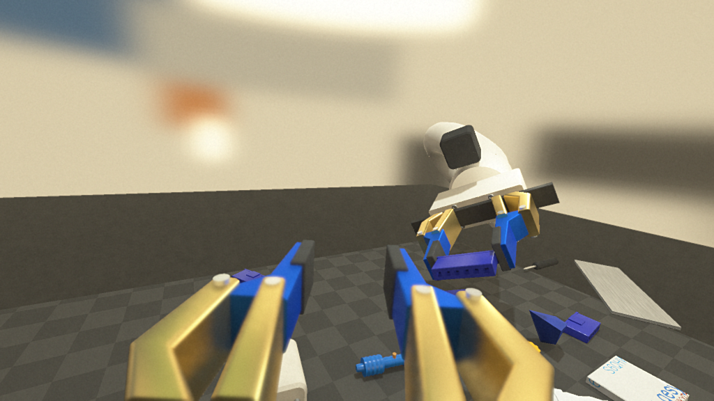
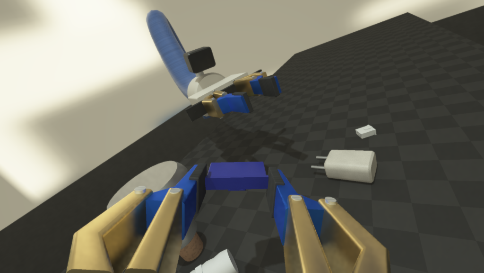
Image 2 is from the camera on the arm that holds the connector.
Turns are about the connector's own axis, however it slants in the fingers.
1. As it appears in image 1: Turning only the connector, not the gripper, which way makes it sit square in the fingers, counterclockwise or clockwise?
Counterclockwise

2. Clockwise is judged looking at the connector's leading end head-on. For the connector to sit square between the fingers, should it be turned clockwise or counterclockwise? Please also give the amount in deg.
Counterclockwise, 4.5°

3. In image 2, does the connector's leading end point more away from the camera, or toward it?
Away

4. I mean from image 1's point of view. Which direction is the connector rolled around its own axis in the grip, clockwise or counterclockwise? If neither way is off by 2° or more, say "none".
Clockwise

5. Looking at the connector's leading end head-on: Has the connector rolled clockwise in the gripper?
Yes
